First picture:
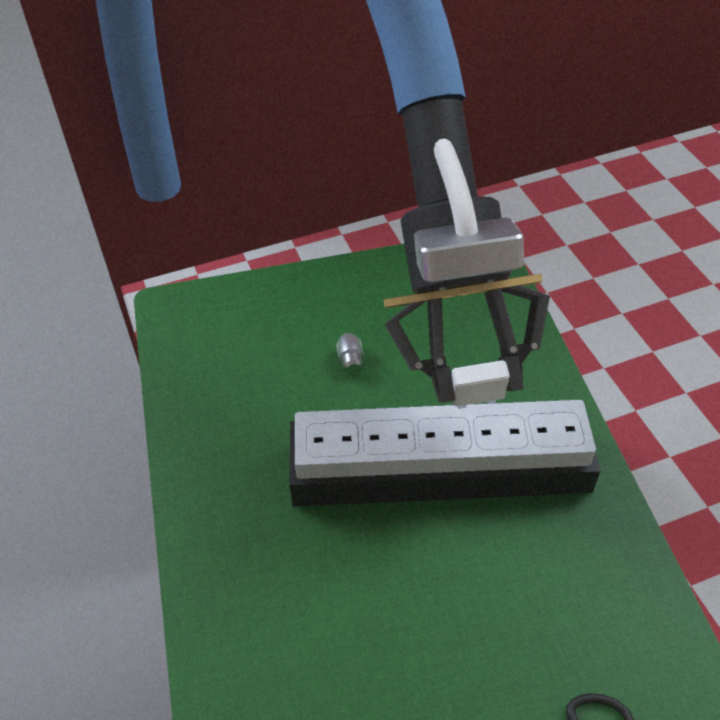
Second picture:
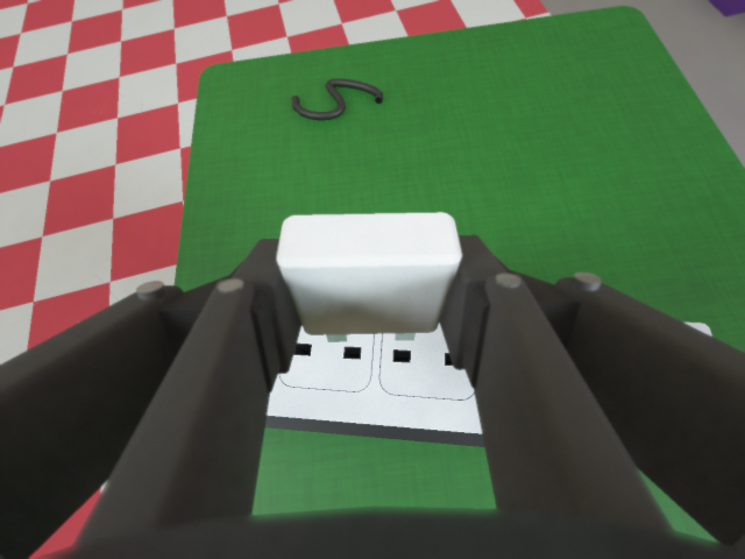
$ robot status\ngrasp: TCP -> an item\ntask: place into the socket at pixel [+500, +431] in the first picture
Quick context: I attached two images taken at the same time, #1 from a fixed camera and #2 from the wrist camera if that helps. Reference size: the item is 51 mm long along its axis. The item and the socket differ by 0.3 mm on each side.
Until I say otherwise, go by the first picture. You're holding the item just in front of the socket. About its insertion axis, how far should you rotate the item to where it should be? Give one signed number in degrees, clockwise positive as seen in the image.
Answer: +6°

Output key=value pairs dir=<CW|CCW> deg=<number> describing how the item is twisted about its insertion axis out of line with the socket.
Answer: dir=CCW deg=6

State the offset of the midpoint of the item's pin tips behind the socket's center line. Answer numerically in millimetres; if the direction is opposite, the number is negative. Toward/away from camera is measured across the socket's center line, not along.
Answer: -5.1

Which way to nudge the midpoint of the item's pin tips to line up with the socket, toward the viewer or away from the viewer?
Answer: away

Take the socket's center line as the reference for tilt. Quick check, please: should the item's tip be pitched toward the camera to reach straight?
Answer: Yes
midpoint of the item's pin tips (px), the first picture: (476, 404)
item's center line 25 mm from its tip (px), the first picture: (478, 389)
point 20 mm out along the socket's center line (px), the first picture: (503, 416)
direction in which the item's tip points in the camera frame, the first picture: [0.05, 0.47, 0.88]
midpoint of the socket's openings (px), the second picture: (327, 351)
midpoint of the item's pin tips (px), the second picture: (370, 336)
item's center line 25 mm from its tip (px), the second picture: (370, 297)
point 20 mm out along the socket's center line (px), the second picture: (317, 341)
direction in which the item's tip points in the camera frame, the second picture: [0.00, 0.56, 0.83]
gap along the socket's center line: 36.5 mm
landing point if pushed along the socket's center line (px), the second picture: (377, 355)
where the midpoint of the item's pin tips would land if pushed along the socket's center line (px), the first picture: (472, 432)
